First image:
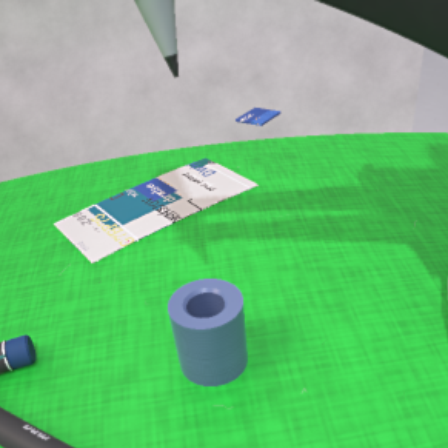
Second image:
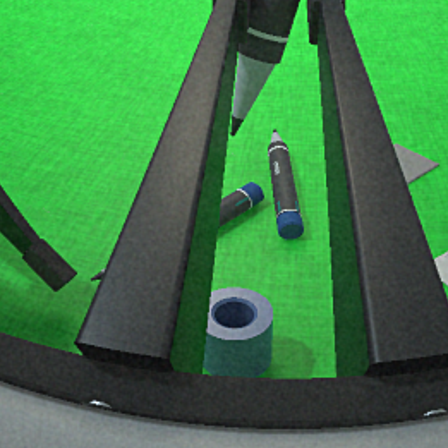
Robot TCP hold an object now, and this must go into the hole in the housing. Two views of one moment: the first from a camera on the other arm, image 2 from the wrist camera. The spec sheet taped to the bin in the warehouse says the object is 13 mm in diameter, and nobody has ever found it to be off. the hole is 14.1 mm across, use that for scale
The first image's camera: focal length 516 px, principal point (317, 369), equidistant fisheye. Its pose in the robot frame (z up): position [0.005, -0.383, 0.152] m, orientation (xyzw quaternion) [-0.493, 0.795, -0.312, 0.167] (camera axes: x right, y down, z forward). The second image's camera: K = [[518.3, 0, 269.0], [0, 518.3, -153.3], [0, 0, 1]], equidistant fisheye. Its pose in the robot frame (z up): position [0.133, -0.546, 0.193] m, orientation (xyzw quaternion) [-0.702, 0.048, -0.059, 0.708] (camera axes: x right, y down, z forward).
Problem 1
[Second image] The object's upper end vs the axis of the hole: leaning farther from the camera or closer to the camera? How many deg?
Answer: farther, 9 degrees

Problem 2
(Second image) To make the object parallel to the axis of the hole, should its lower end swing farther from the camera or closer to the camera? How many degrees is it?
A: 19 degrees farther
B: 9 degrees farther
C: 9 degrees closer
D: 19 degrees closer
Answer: B

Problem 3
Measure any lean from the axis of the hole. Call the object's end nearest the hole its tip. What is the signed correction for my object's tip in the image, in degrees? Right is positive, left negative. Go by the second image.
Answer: 17°

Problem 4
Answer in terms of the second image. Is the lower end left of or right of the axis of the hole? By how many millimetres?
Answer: right, 0.7 mm

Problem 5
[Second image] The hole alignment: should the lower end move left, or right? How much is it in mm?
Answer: left, 0.7 mm
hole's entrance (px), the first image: (205, 302)
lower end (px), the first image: (176, 77)
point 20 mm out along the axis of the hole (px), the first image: (199, 257)
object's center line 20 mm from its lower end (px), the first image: (158, 9)
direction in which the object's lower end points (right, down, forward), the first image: [0.20, 0.79, 0.58]
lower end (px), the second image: (232, 135)
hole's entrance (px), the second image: (234, 312)
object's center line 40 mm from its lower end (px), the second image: (273, 7)
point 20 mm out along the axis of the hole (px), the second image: (233, 279)
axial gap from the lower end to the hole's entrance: 81.8 mm
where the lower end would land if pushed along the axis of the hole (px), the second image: (236, 311)
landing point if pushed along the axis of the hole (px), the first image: (202, 302)

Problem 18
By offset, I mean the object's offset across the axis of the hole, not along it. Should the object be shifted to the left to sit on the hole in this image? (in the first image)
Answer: No

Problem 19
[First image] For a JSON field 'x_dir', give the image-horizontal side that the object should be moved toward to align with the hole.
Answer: right

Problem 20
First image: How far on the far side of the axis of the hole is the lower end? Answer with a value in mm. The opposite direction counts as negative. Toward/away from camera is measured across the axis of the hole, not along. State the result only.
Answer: +0.5
